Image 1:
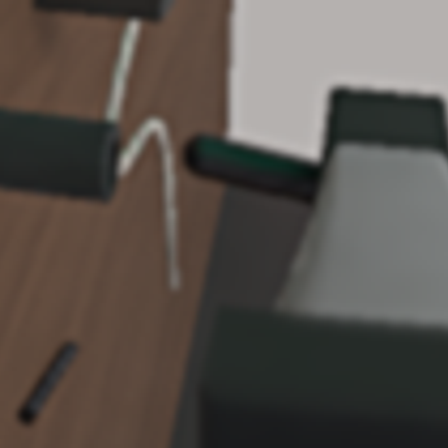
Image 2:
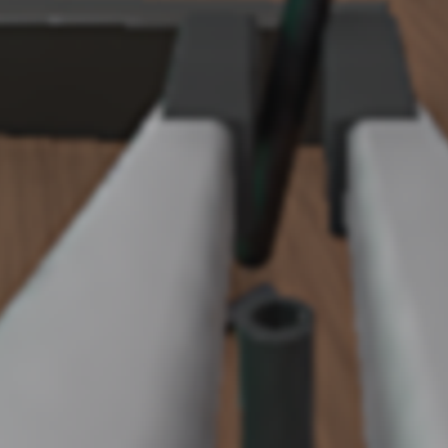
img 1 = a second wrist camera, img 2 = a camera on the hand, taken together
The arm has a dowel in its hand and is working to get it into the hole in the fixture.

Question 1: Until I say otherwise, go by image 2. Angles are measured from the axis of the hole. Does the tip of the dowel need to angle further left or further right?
Further right

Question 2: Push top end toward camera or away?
toward

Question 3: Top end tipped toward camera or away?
away

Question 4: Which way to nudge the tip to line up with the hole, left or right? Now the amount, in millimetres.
4.0 mm right
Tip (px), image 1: (181, 149)
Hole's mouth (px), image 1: (114, 162)
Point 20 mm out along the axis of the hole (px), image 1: (251, 177)
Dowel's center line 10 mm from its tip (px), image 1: (249, 167)
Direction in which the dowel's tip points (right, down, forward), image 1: [-0.94, -0.26, -0.21]
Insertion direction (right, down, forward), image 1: [-0.99, -0.09, -0.04]
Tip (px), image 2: (247, 267)
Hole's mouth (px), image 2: (275, 315)
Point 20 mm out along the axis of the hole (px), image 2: (274, 204)
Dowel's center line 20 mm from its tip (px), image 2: (276, 143)
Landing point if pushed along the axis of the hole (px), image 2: (249, 322)
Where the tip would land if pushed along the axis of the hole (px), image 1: (111, 142)
